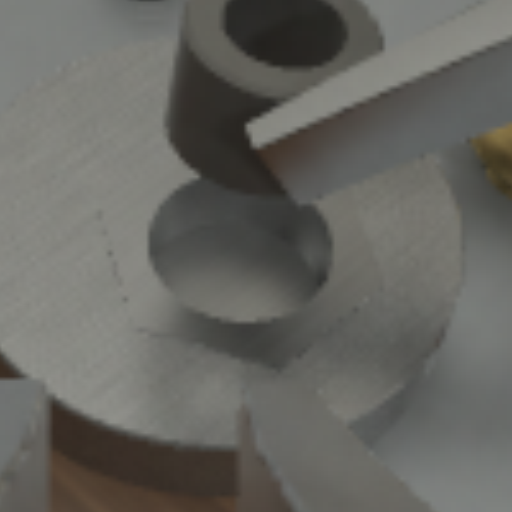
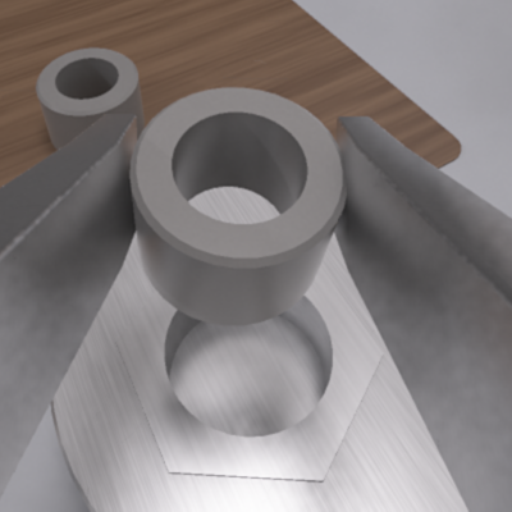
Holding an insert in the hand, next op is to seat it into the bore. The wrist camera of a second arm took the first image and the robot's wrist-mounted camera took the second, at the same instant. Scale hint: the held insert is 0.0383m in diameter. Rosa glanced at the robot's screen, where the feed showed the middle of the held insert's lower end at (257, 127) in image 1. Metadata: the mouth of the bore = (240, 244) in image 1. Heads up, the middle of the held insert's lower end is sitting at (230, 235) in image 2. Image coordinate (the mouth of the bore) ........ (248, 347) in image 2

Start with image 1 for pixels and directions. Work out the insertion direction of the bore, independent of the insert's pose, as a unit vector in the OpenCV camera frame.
[-0.02, 0.50, 0.87]
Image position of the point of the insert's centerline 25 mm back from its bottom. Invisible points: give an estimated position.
(283, 28)
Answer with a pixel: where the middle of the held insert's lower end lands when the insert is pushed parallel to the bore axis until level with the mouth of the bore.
(234, 262)
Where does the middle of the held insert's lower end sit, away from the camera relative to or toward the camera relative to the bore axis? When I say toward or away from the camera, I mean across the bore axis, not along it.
Toward
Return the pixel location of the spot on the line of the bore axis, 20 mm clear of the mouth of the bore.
(250, 189)
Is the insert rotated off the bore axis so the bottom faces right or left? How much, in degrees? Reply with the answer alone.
Left, 4°
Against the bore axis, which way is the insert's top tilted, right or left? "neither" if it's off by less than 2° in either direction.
Right
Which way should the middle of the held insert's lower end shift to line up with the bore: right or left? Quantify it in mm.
Right, 0.7 mm
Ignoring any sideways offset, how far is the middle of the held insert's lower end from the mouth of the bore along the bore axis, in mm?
46.0 mm
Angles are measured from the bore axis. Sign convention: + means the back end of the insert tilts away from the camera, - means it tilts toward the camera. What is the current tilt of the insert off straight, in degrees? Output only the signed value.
+6
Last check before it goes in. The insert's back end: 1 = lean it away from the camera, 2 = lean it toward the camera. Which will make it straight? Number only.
2
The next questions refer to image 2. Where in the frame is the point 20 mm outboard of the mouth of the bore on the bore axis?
(250, 309)
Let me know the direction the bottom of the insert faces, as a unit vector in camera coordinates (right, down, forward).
[-0.05, 0.62, 0.78]
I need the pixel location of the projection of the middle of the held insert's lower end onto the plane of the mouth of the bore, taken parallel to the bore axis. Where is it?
(230, 336)
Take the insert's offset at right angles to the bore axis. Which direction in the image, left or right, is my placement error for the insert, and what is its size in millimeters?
Left, 4.7 mm
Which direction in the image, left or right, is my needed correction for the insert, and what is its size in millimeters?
Right, 4.7 mm
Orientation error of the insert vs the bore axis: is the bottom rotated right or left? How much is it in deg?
Left, 4°
